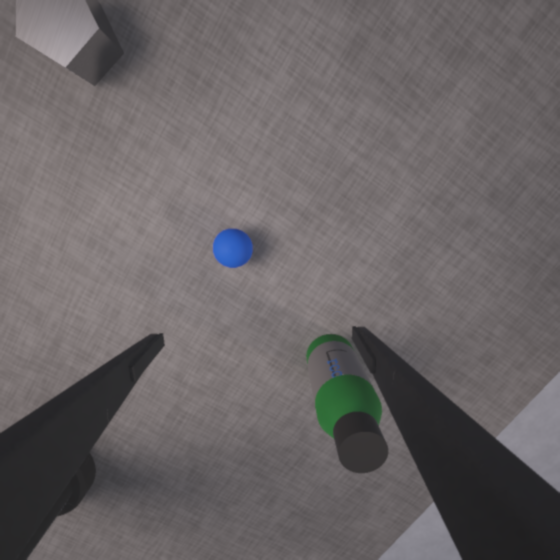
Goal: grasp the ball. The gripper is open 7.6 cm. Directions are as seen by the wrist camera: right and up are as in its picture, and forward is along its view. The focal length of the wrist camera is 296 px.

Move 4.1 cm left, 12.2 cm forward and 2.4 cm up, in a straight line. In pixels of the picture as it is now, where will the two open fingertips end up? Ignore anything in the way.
(171, 280) and (264, 277)

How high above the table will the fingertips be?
0.9 cm

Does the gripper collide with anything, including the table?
No.
